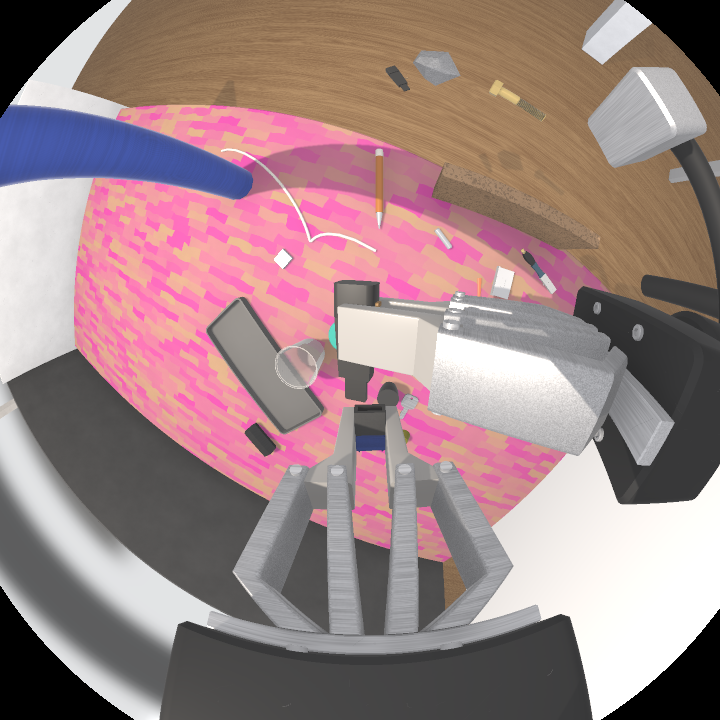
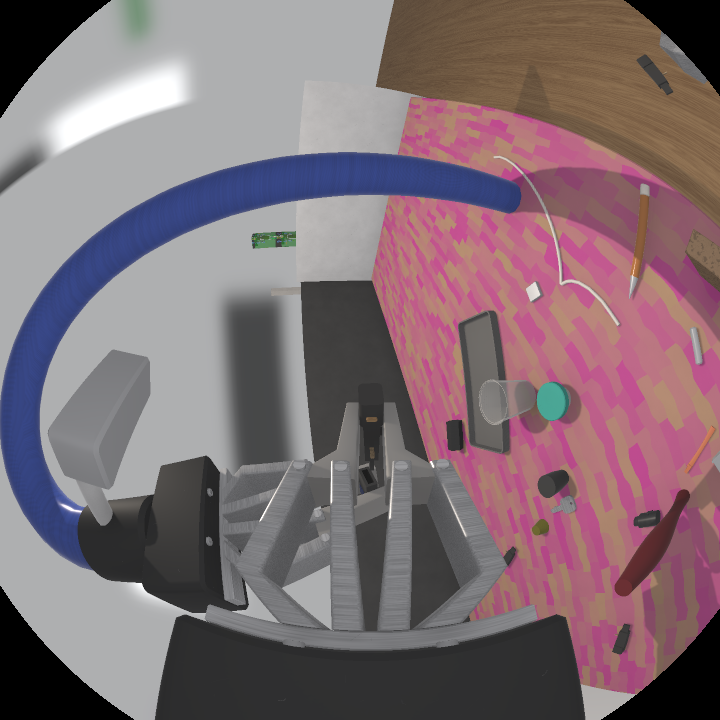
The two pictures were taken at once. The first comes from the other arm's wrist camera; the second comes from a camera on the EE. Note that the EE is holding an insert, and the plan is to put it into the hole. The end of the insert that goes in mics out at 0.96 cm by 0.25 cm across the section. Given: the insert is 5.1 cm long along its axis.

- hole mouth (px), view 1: (369, 408)
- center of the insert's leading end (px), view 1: (356, 399)
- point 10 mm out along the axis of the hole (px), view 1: (369, 388)
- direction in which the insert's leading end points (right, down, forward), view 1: [-0.02, 0.92, 0.39]
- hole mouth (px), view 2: (367, 476)
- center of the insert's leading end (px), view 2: (371, 464)
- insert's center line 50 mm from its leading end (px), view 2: (370, 396)
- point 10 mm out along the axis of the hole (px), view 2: (367, 465)
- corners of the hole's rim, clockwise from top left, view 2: (361, 470), (367, 468), (374, 482), (368, 484)
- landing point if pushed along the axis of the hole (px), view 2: (371, 466)
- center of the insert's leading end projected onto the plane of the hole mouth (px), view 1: (356, 403)
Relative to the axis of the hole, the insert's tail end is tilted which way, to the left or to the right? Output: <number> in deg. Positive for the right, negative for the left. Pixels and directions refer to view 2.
1
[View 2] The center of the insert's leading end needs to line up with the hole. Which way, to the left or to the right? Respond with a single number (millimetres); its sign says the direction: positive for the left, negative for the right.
2.2
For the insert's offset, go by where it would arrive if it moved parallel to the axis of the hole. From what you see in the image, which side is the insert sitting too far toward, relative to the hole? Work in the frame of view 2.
The right
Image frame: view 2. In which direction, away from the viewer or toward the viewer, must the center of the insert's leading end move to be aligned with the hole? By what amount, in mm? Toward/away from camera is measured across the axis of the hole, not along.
toward, 7.1 mm
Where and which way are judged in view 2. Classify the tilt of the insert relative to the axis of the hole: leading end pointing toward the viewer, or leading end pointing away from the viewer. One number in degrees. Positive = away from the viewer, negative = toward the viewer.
2
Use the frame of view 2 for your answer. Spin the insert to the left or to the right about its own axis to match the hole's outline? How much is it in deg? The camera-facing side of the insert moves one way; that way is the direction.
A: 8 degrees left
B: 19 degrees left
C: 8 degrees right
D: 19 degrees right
D
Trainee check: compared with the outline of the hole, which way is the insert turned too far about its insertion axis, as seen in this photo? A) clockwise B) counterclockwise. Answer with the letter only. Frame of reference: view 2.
A
